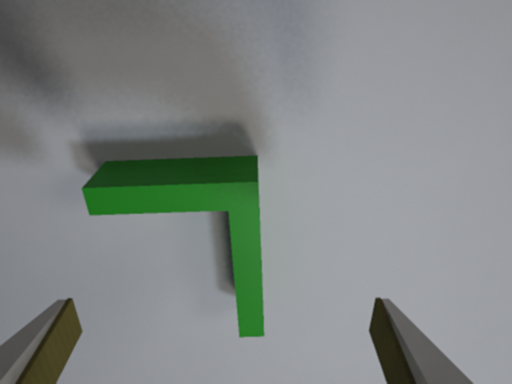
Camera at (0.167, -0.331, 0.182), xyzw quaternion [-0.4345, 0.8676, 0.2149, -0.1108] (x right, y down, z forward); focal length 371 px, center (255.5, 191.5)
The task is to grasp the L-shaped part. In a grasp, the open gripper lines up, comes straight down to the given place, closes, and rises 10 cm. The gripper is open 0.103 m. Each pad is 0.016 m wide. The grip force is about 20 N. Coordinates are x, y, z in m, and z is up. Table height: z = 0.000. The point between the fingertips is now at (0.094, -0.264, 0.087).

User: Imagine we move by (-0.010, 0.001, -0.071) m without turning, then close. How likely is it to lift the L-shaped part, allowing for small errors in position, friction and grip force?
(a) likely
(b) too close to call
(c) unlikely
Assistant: a

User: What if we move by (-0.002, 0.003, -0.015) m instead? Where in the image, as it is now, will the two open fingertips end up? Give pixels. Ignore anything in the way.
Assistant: (94, 290) and (357, 290)

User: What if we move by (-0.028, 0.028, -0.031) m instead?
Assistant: (112, 324) and (329, 324)
